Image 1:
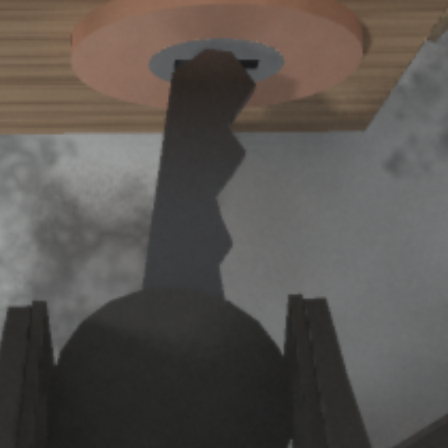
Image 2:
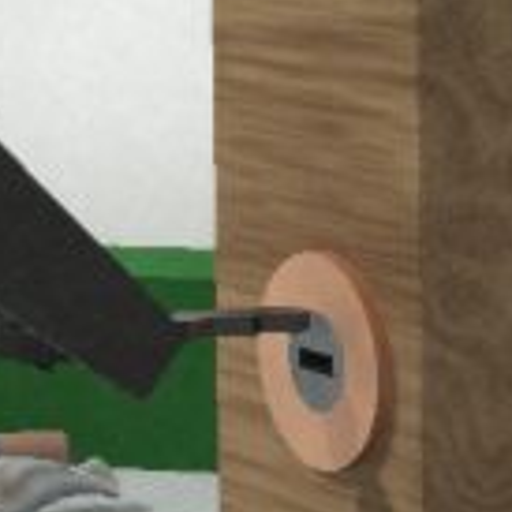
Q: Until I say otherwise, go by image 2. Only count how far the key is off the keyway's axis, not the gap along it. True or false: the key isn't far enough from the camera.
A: True
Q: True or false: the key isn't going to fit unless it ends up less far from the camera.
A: False
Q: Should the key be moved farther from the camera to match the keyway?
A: Yes
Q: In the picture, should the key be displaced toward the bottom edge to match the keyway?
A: Yes
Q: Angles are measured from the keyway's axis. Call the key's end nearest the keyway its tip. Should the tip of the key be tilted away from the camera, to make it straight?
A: Yes
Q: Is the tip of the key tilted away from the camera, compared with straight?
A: No
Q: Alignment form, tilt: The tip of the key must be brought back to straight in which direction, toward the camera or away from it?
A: The tip must be brought back 8.4° away from the camera.
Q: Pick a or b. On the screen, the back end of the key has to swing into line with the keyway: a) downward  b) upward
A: a
